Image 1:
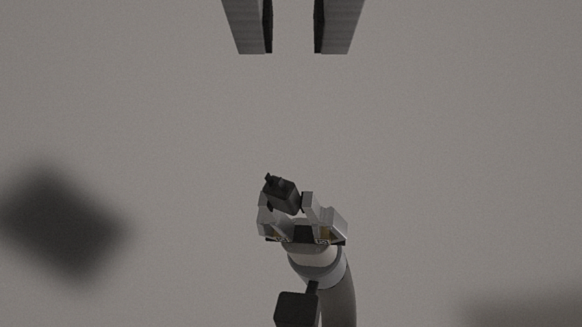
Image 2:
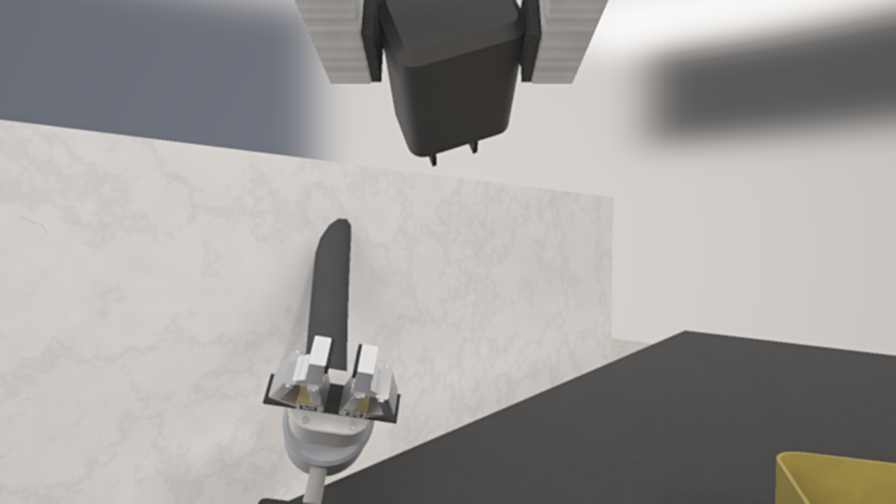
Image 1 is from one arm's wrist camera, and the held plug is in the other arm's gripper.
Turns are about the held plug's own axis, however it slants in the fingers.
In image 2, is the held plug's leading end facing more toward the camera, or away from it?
away
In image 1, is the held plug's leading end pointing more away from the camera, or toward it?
toward
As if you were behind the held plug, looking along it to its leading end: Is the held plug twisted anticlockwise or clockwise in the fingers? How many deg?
anticlockwise, 19.8°
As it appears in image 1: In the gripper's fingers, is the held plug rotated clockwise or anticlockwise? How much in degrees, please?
clockwise, 19.8°
